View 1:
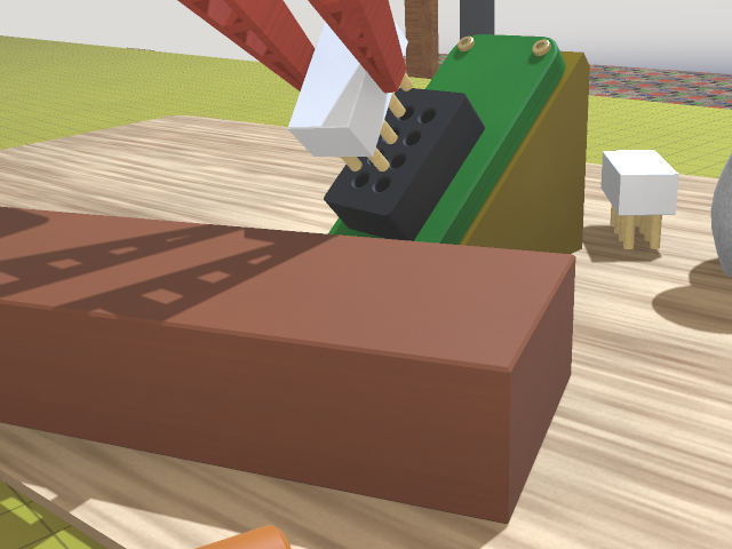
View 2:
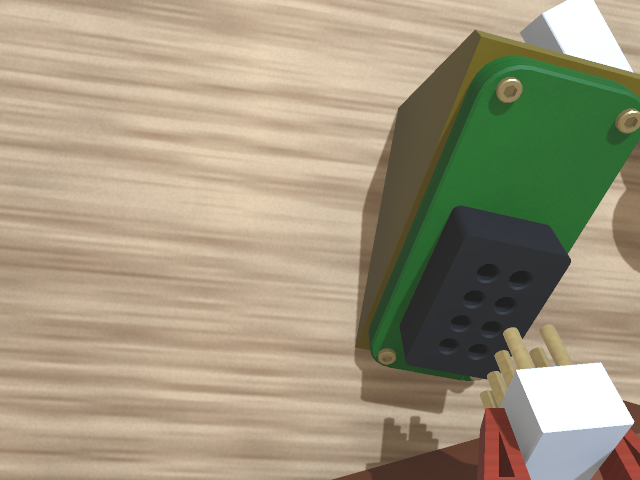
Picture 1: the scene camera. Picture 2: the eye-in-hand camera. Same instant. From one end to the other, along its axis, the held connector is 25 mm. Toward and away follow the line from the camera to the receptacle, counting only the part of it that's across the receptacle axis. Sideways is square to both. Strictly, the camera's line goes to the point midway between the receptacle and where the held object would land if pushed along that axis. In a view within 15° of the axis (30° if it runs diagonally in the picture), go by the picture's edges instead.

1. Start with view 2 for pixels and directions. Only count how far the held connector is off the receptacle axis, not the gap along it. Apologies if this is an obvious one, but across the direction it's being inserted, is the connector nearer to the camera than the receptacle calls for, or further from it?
further
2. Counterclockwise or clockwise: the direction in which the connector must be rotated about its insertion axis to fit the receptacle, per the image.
clockwise
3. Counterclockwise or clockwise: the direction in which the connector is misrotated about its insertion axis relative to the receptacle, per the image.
counterclockwise
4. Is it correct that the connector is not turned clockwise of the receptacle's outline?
Yes
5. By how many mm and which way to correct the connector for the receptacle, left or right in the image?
3 mm left
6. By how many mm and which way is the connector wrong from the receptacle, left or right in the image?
3 mm right
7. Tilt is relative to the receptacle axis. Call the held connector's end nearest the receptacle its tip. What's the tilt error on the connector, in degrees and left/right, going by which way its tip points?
2° left
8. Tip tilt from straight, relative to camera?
10° toward the camera.
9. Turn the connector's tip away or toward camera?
away
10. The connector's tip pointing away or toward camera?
toward
